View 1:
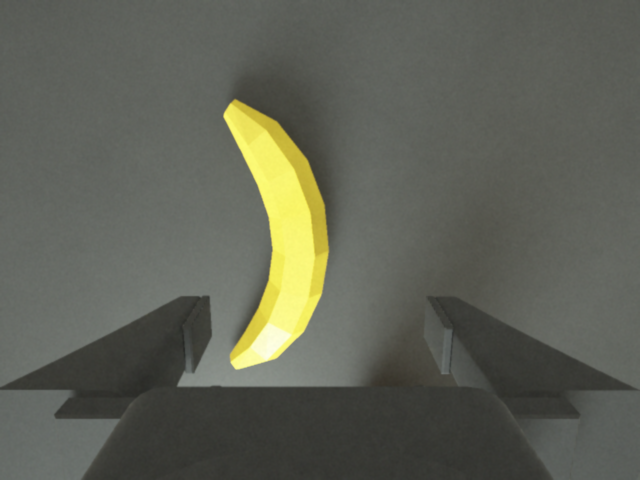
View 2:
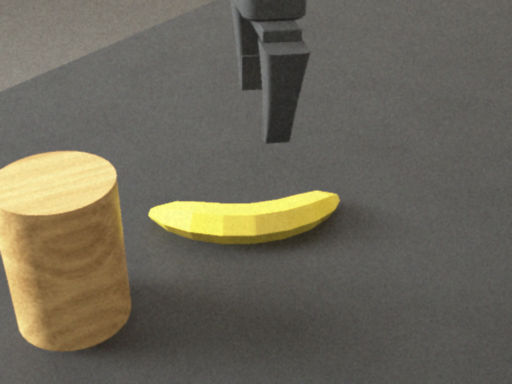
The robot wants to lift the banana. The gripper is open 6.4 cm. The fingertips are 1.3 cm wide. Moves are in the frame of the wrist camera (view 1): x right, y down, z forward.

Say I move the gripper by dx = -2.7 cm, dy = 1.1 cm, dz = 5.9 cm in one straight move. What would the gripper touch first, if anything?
Nothing
